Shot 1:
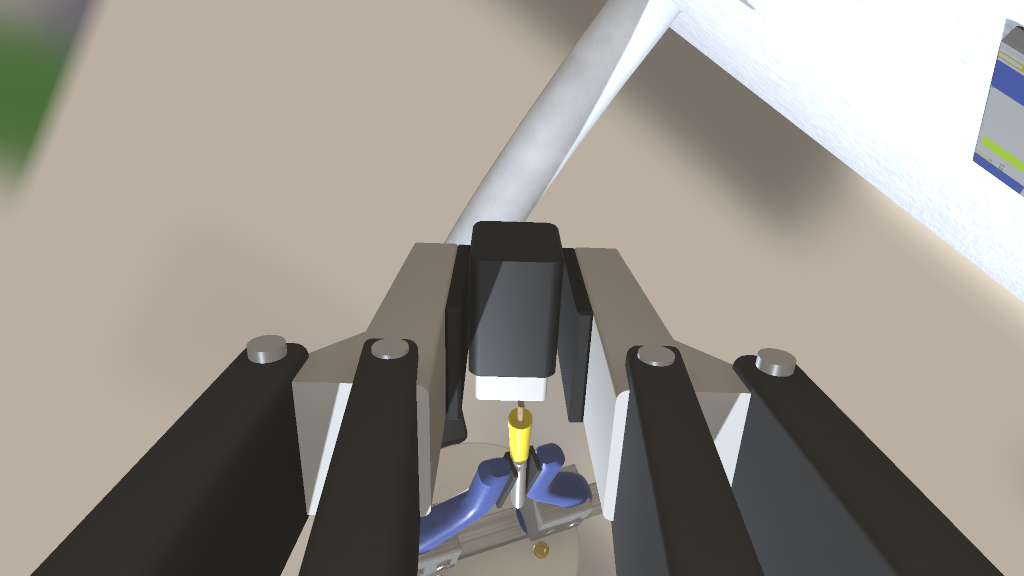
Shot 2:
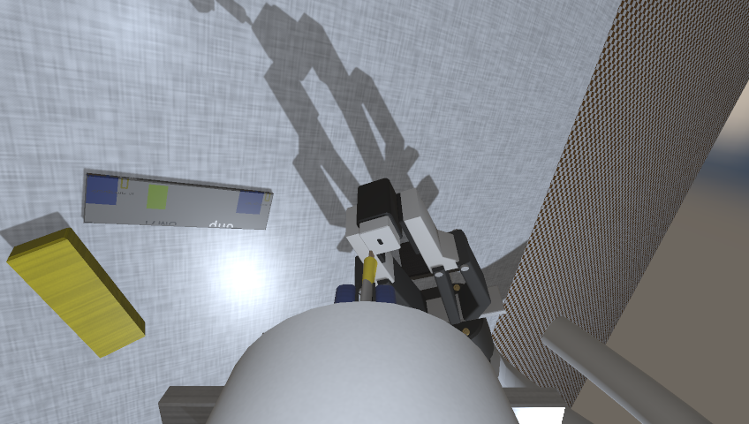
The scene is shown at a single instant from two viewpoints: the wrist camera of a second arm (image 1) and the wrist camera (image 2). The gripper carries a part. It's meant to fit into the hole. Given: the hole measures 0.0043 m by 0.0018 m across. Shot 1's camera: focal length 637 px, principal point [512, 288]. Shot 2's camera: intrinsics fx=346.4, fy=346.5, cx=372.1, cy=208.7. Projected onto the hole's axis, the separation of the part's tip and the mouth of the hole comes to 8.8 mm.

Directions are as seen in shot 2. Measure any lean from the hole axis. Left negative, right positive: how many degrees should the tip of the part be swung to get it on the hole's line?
-5°
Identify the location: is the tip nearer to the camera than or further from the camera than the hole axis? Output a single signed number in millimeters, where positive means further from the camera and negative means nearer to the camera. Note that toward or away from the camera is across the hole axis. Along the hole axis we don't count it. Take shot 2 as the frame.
-2.4
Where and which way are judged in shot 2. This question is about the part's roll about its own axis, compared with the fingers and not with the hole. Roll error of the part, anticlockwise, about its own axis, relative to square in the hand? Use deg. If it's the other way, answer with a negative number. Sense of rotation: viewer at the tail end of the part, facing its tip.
22
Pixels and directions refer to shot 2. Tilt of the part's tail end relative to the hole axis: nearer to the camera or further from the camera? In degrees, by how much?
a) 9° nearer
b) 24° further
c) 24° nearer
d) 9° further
a
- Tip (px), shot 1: [521, 401]
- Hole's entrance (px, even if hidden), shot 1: [510, 378]
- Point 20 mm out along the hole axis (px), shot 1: [507, 449]
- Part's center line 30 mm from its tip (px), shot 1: [518, 482]
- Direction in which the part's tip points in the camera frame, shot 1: [0.01, -0.80, -0.59]
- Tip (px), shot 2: [371, 253]
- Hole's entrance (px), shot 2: [380, 241]
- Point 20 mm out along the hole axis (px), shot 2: [381, 277]
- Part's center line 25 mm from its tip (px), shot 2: [366, 297]
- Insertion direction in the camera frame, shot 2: [0.00, -0.70, 0.72]
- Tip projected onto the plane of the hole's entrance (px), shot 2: [371, 238]
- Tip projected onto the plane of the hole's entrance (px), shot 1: [522, 369]
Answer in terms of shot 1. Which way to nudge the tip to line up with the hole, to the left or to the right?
Left
